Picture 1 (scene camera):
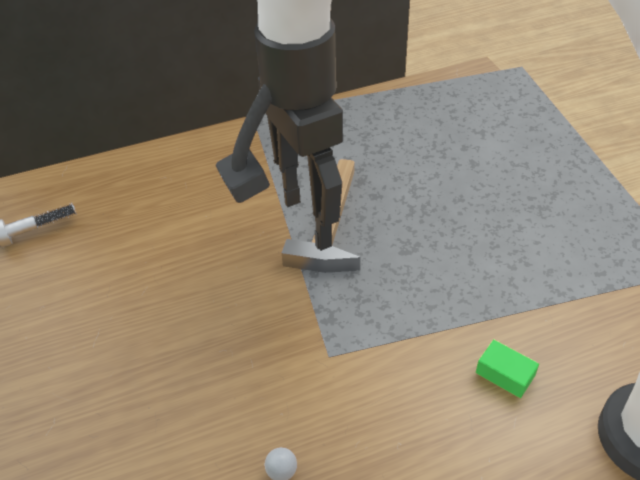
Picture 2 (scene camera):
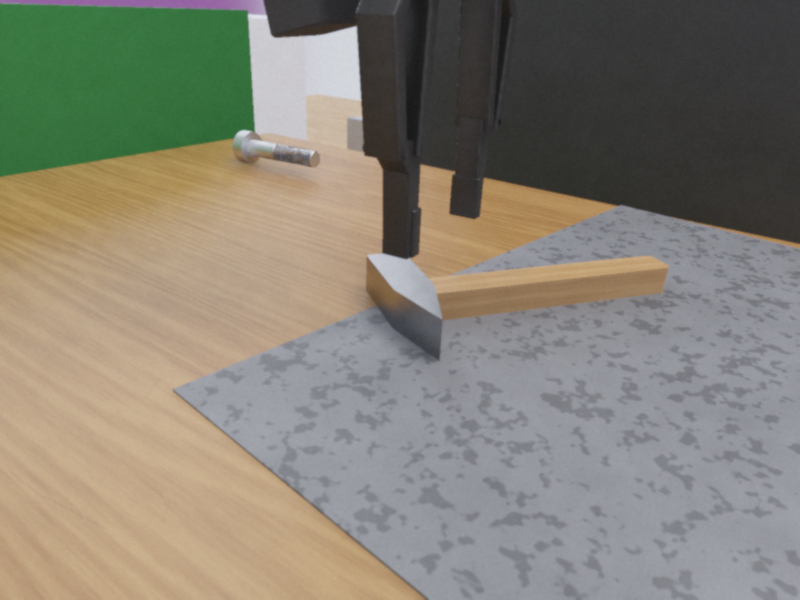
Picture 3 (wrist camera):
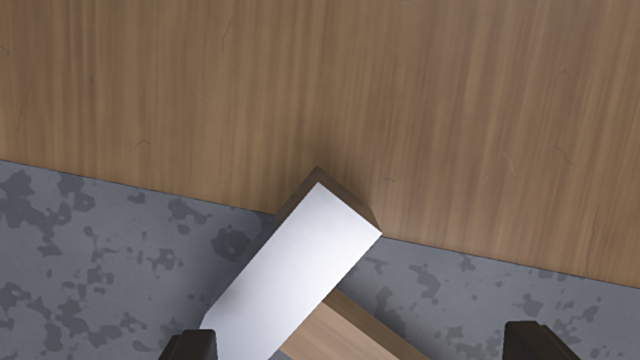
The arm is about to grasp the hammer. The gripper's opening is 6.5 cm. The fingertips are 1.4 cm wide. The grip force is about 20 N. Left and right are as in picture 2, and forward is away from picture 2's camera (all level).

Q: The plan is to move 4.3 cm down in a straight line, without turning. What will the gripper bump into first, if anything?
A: The hammer
